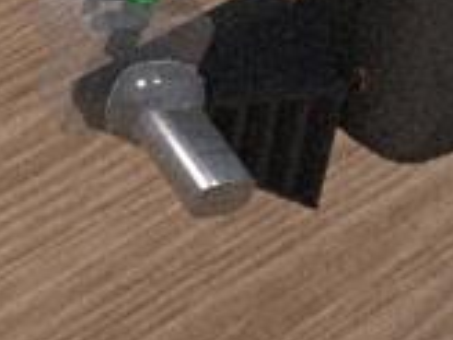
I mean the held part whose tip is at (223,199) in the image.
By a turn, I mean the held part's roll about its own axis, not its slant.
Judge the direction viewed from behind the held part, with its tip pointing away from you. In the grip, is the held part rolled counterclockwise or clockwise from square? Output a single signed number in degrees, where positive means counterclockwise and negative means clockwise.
17
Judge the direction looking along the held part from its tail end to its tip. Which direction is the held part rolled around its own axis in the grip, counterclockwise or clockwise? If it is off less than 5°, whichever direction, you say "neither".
Counterclockwise
